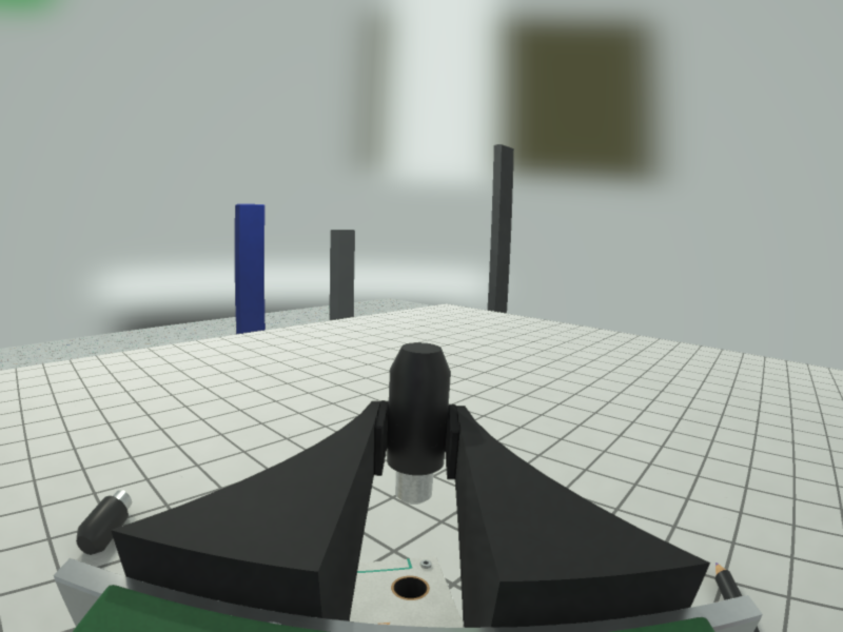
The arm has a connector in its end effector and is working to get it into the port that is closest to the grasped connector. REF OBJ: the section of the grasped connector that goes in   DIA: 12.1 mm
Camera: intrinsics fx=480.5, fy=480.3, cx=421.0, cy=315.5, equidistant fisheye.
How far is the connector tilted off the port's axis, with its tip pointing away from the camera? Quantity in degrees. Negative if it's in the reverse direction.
+1.4

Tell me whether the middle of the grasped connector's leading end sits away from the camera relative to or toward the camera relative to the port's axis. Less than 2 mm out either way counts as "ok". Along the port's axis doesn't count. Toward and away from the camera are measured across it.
ok

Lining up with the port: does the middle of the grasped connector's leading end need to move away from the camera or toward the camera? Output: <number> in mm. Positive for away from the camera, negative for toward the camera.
-0.9
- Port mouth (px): (410, 587)
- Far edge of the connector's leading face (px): (413, 490)
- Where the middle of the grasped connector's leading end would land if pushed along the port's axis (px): (410, 586)
